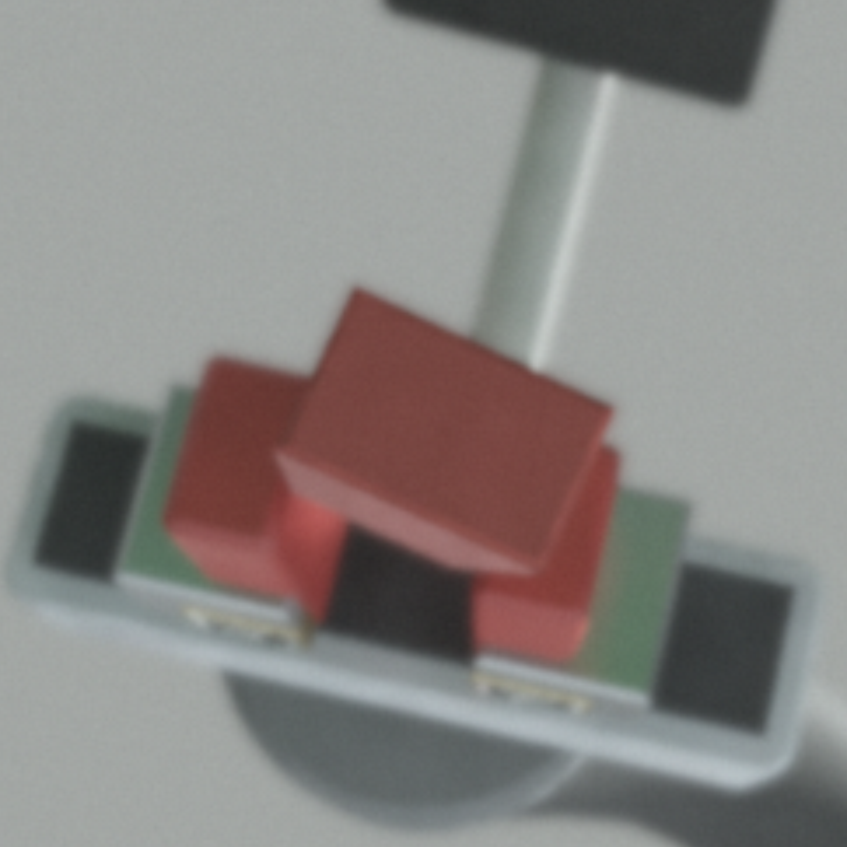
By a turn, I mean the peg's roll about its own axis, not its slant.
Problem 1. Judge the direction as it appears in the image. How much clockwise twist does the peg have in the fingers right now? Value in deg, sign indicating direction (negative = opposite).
12
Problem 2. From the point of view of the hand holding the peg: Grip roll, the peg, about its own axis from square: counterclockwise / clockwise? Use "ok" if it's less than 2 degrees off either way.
Counterclockwise
